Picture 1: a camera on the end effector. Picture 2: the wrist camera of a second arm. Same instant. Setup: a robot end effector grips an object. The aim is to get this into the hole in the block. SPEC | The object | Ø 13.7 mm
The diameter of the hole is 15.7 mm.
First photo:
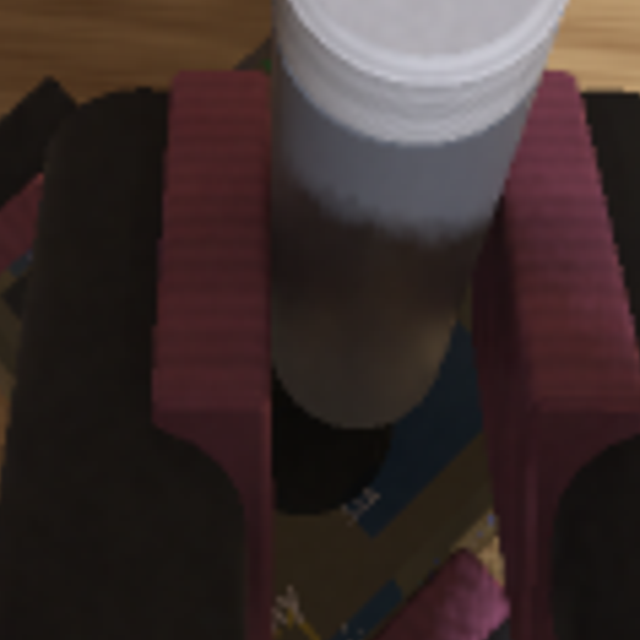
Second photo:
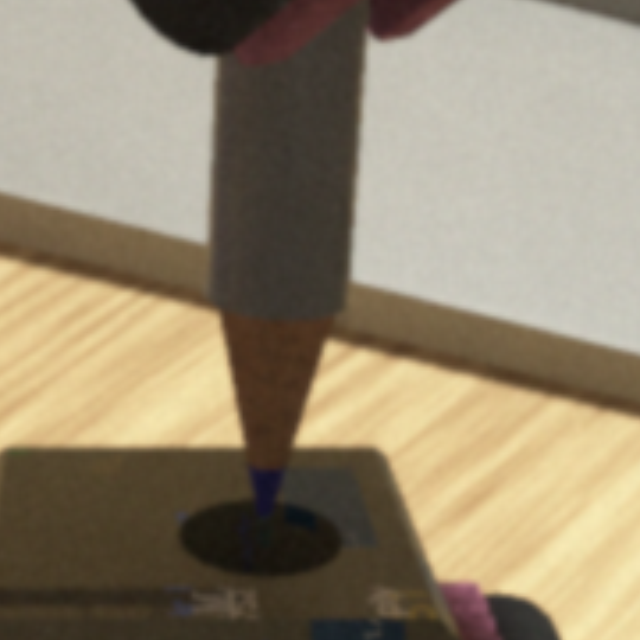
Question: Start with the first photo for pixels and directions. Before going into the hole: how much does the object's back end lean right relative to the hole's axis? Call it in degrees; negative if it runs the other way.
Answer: 1
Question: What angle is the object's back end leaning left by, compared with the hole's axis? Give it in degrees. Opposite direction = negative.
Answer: -1
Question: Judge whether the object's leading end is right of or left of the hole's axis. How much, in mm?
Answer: 3.9 mm right
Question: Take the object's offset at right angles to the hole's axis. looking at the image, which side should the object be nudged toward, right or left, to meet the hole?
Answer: left
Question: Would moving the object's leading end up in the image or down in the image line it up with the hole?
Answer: down
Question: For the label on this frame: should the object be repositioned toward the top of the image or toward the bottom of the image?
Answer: Bottom
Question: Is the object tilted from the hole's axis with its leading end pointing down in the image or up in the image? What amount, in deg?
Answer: 2° up
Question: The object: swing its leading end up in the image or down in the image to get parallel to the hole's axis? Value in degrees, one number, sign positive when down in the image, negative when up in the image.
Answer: 2
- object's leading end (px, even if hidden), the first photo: (346, 387)
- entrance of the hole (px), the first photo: (302, 417)
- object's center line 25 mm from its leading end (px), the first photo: (357, 329)
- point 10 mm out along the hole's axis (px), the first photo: (302, 393)
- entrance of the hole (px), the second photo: (260, 536)
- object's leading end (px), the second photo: (264, 513)
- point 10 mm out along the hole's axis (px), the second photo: (262, 439)
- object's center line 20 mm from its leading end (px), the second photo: (275, 321)
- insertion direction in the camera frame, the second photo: [0.00, 0.97, 0.23]
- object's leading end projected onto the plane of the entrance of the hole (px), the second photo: (264, 514)
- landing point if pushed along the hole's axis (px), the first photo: (346, 387)
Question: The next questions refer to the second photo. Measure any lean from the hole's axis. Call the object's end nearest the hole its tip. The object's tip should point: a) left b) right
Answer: b
